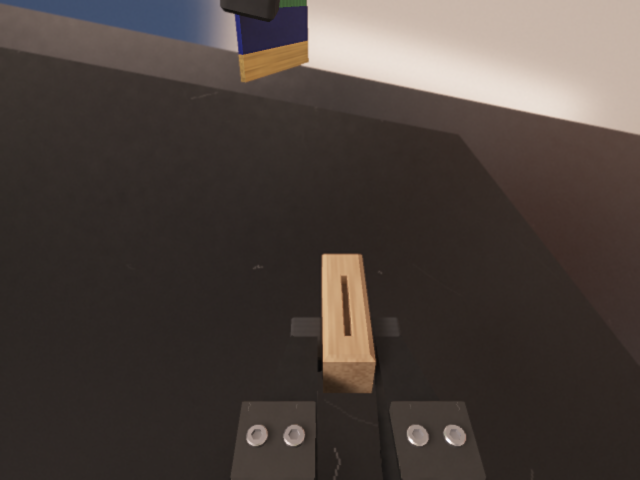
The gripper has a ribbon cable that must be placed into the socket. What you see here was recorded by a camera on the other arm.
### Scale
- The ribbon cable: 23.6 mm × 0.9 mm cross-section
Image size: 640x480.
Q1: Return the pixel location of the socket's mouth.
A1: (346, 302)
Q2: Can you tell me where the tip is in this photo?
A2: (279, 70)
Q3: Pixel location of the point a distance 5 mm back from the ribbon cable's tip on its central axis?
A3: (277, 40)
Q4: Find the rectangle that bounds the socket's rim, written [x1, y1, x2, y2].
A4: [341, 274, 352, 335]
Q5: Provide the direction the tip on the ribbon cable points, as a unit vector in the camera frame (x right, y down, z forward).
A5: [0.00, 0.85, 0.52]
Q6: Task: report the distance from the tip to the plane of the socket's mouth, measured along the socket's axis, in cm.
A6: 6.82 cm
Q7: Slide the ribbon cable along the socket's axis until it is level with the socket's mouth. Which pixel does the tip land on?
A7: (293, 321)
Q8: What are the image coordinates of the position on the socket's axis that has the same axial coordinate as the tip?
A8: (360, 60)
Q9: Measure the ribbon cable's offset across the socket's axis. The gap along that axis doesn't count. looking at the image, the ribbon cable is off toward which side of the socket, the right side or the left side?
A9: the left side
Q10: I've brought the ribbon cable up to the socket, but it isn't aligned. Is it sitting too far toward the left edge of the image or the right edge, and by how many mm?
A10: The left edge, 15.3 mm
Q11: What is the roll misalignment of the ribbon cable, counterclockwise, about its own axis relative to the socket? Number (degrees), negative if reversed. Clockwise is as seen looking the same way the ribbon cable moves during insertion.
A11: -24
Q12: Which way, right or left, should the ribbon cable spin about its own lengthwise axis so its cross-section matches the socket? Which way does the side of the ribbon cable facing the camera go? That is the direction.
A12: right
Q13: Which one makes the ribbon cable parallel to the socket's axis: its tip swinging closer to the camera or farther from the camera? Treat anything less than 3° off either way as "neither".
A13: farther
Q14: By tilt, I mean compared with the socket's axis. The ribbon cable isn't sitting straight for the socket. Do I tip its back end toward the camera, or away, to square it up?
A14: Toward
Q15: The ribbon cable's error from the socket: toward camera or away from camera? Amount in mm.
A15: Toward camera, 7.5 mm.
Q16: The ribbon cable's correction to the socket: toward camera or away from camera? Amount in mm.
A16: Away from camera, 7.5 mm.
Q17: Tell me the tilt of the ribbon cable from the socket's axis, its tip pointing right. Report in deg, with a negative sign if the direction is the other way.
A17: 0
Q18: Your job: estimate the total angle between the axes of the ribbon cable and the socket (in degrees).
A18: 6°
